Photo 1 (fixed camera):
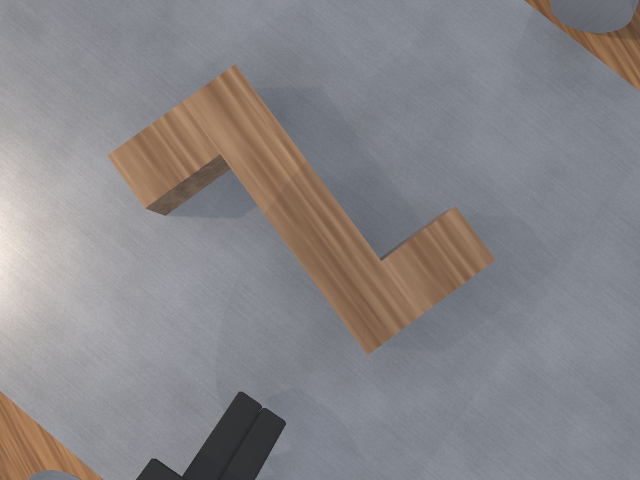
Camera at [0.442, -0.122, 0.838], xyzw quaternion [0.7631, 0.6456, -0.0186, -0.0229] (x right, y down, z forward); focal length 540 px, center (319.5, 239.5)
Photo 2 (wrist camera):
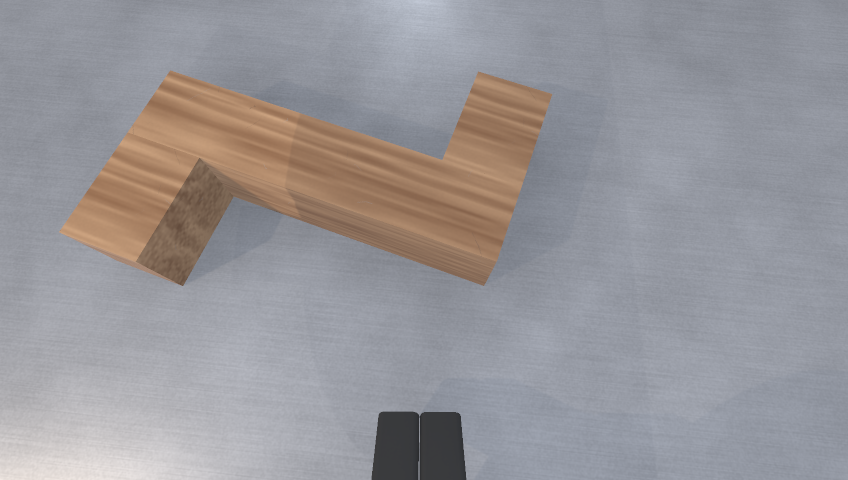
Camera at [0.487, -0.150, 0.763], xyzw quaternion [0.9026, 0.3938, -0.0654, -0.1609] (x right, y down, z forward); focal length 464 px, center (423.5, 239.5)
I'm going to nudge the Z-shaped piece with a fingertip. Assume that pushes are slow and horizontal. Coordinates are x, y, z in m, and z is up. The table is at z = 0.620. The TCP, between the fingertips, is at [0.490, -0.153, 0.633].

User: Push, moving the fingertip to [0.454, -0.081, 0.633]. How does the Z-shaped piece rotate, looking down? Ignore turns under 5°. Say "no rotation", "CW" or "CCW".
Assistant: CCW

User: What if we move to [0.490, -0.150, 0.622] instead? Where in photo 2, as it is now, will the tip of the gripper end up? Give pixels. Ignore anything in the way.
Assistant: [427, 416]

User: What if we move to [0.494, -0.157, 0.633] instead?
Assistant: [418, 447]
